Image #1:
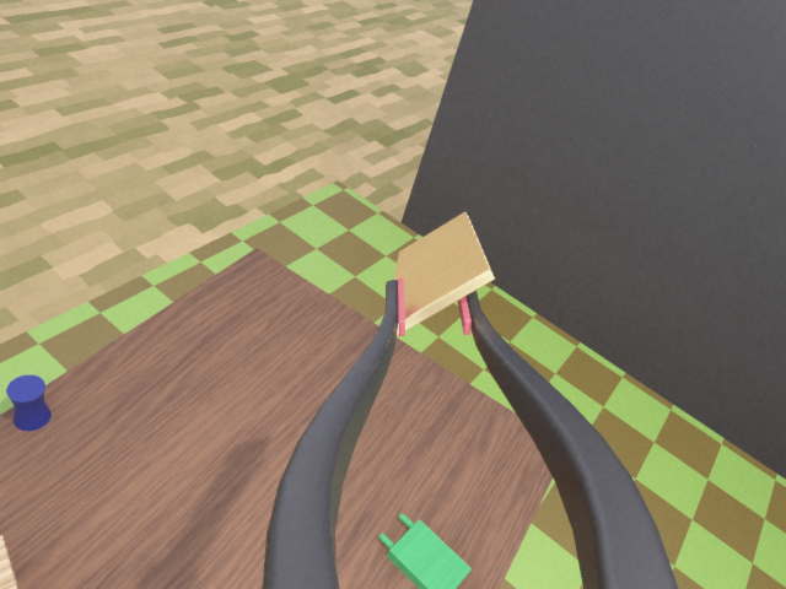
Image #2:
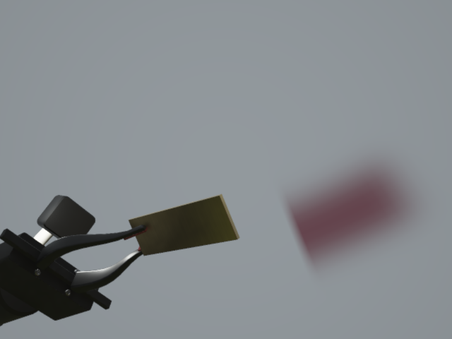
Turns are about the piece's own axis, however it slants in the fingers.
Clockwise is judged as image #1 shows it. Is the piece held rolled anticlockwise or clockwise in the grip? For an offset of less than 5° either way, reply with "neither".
Anticlockwise
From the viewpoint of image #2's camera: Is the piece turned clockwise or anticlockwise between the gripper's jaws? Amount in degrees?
Clockwise, 31°
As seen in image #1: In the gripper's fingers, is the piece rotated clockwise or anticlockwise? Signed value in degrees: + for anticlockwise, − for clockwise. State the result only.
31
